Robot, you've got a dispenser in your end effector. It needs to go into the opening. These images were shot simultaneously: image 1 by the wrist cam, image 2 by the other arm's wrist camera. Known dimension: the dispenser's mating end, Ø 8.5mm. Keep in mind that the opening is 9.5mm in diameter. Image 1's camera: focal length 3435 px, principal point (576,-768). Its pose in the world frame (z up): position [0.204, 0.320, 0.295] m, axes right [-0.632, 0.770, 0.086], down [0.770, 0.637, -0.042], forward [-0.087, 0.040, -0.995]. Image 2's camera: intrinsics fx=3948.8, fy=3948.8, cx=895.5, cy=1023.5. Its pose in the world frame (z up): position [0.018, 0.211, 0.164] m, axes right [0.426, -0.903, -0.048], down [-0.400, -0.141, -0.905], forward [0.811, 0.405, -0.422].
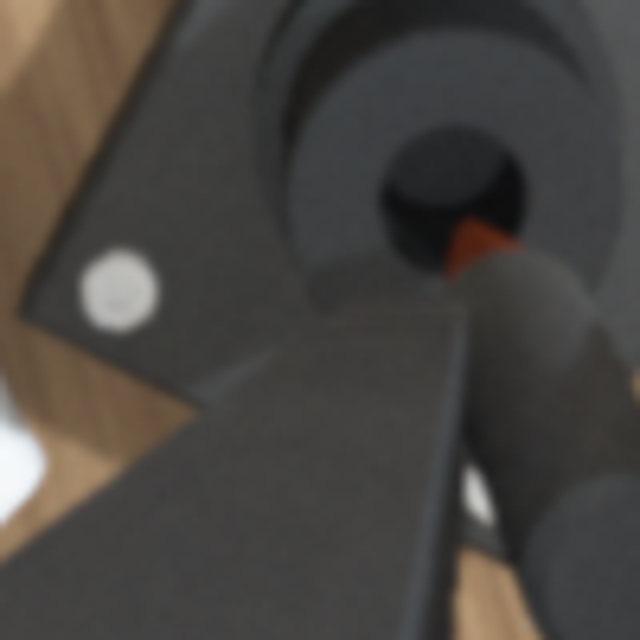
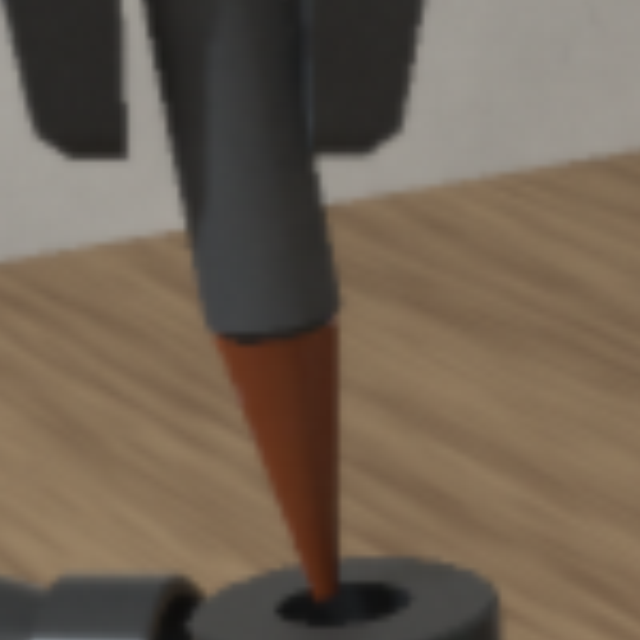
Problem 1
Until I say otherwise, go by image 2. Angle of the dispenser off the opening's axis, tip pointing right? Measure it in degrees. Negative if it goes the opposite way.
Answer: 4
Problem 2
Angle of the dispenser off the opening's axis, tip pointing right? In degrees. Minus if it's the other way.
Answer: 4
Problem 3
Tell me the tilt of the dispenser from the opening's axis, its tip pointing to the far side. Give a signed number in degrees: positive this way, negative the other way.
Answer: -1
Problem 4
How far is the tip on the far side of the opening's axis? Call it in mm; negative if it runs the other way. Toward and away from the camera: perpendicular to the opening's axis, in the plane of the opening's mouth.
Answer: 2.0
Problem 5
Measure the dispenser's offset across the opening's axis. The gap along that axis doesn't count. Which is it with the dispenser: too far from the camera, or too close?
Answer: Too far from the camera, 2.0 mm.
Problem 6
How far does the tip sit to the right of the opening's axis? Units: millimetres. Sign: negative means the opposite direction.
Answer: -1.2
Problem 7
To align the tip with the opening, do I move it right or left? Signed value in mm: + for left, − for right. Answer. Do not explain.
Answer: -1.2
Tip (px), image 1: (470,235)
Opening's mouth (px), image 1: (453,201)
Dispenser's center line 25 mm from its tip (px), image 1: (524,357)
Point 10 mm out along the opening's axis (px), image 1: (462,241)
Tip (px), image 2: (325,593)
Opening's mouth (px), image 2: (344,603)
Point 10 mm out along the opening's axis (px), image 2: (328,465)
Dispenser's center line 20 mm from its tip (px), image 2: (273,315)
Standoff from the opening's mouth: 0.2 mm
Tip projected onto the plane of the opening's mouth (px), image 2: (326,596)
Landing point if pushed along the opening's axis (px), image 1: (469,234)
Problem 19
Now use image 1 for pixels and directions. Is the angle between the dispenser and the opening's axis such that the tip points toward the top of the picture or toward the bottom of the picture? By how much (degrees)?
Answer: 2° up
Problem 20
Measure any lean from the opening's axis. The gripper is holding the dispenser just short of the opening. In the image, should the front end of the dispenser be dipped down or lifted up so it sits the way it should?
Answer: down
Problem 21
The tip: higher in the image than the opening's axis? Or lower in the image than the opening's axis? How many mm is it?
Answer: 2.1 mm lower
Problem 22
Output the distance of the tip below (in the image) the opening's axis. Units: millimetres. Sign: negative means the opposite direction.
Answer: 2.1
